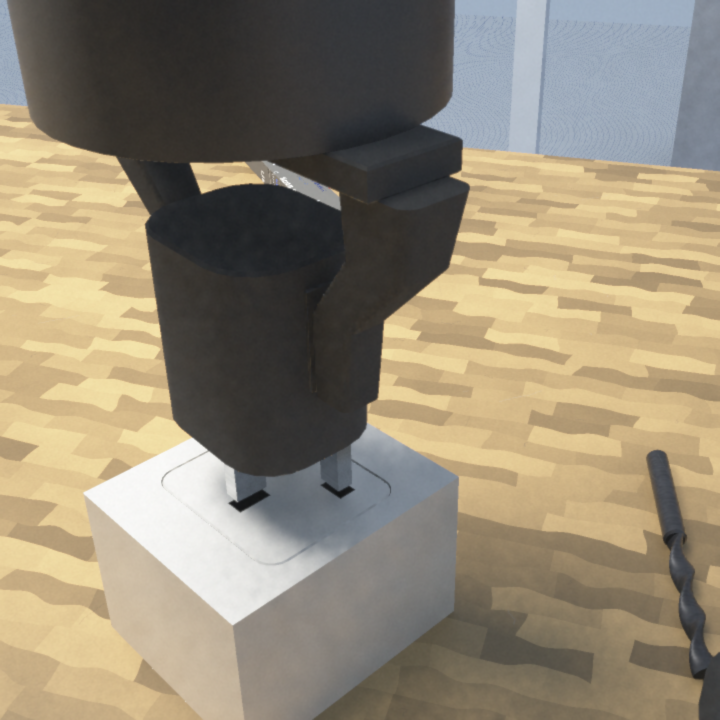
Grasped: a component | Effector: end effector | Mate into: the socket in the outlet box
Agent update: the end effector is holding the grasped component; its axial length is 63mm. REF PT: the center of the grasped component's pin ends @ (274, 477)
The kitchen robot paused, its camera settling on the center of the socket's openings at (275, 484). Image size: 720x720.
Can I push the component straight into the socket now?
No. Roll the component 3 degrees anticlockwise, as seen from its upper end. Then slide it straight in.
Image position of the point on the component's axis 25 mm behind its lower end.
(266, 386)
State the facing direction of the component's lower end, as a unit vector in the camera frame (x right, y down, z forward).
[0.02, 0.85, 0.52]
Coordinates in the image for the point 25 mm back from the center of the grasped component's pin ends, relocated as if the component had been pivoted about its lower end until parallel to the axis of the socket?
(266, 386)
